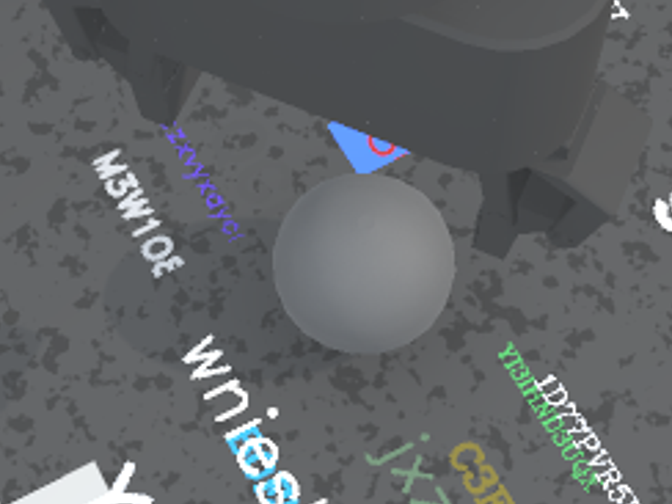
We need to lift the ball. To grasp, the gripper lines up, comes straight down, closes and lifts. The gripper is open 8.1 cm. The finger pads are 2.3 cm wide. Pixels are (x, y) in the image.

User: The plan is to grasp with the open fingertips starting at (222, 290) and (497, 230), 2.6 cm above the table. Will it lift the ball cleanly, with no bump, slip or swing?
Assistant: Yes.
